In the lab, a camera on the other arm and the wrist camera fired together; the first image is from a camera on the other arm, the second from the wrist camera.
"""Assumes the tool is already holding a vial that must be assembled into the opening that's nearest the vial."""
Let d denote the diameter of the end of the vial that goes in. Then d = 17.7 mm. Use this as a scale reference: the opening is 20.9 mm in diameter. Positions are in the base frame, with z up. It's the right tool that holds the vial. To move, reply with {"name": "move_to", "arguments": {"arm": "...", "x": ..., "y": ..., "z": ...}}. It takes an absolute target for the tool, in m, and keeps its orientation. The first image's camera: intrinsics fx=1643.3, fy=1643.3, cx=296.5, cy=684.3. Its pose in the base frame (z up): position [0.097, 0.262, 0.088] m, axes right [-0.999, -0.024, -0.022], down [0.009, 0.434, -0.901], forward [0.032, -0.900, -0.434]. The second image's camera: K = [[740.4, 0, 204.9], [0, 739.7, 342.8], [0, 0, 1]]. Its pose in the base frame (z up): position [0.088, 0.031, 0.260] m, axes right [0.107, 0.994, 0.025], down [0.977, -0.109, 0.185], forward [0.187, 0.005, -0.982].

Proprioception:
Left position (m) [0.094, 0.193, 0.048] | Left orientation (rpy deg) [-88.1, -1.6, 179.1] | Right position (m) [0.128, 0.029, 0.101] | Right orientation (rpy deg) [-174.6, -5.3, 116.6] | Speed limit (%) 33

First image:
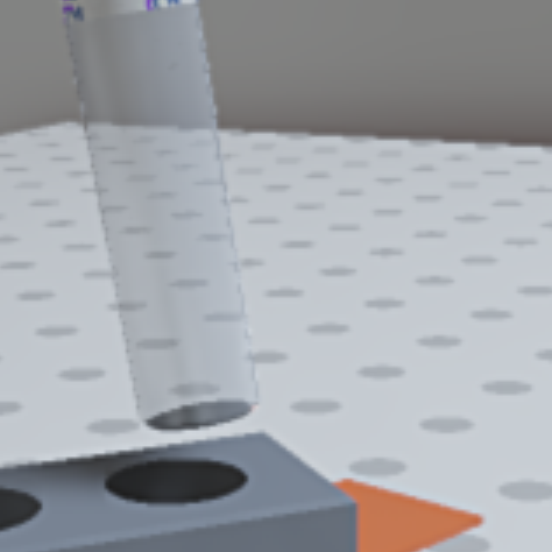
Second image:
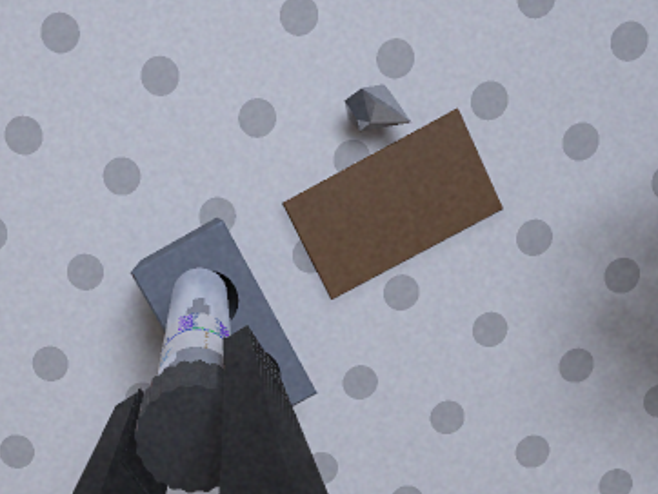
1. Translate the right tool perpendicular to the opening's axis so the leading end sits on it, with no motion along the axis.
{"name": "move_to", "arguments": {"arm": "right", "x": 0.132, "y": 0.032, "z": 0.101}}

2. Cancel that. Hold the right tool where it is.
{"name": "move_to", "arguments": {"arm": "right", "x": 0.128, "y": 0.029, "z": 0.101}}
